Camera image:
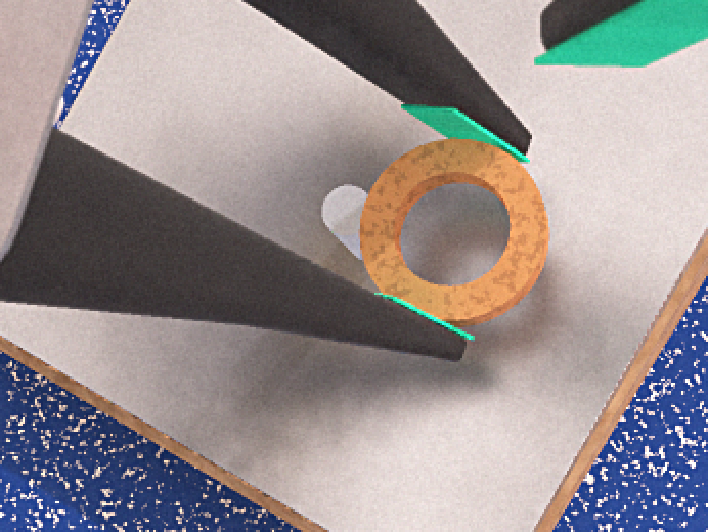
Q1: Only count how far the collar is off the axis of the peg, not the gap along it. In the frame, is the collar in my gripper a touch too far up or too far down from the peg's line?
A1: down
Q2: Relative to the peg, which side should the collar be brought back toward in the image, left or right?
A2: Left
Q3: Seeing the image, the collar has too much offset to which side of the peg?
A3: The right
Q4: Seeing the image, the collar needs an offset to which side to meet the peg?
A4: The left
